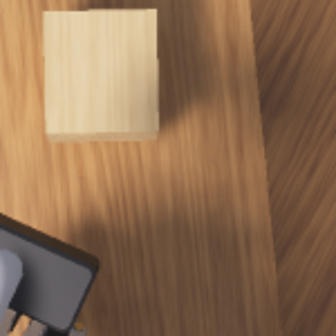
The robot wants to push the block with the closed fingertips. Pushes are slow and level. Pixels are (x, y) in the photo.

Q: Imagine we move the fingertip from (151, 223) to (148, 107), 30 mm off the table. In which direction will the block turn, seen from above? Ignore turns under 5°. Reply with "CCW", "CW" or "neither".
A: CCW

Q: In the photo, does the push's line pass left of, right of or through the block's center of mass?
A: Right of it

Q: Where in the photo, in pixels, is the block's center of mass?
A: (101, 78)

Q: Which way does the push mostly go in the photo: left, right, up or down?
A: up
